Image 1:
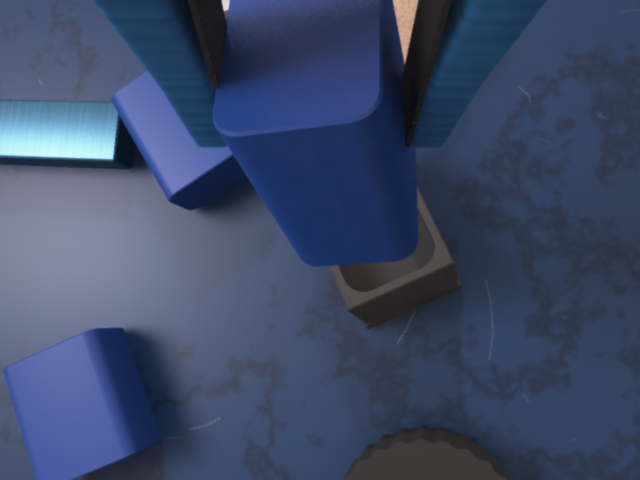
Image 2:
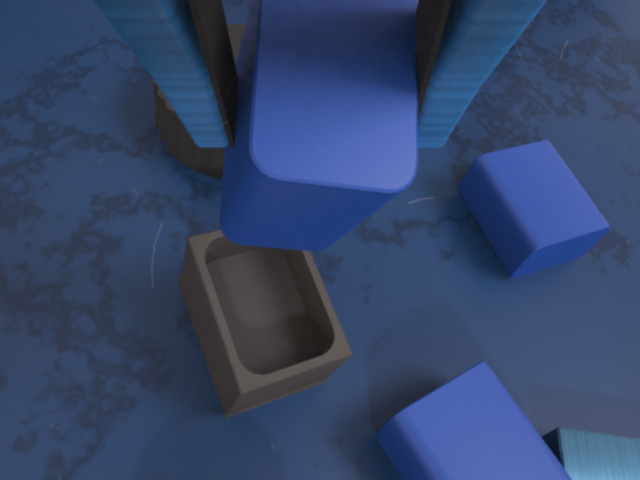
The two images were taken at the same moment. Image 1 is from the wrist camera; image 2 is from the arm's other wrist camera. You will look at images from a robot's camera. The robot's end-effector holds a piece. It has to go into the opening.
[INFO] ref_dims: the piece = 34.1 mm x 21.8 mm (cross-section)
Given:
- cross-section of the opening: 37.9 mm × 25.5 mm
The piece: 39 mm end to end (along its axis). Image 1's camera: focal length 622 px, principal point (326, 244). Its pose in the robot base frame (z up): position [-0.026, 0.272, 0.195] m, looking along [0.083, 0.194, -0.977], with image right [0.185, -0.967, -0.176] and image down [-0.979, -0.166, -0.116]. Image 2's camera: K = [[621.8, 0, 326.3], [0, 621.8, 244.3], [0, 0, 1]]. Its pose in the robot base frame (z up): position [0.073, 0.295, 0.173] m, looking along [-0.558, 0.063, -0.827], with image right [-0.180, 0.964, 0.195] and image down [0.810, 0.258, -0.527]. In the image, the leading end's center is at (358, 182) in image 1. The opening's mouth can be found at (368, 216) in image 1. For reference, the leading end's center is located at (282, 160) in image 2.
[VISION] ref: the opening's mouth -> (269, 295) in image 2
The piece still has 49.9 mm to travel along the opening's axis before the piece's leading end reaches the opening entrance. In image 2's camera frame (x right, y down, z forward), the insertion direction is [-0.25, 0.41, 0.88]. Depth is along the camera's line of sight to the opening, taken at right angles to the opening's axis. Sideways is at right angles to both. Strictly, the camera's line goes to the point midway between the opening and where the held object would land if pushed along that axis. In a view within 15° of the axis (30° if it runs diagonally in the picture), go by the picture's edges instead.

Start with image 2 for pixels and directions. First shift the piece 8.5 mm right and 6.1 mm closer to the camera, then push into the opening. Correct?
Not yet. Swing the piece's rear end 4.8 degrees left and 11.8 degrees farther from the camera, pivoting on its leading end. Roll it 21.4 degrees counterclockwise, as seen from its rear end. Then make that move, and slide it straight in.
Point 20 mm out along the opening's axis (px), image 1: (354, 192)
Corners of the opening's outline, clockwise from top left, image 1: (300, 176), (384, 136), (442, 258), (352, 299)
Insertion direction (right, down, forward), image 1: [0.23, 0.24, 0.94]
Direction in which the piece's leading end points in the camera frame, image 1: [0.24, 0.44, 0.86]
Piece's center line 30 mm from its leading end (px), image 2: (322, 91)
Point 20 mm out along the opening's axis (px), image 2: (284, 265)
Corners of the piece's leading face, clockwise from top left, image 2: (231, 68), (341, 86), (334, 253), (217, 242)
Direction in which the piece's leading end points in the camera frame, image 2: [-0.26, 0.20, 0.95]
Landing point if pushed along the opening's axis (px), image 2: (247, 262)
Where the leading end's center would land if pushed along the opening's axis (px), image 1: (392, 245)
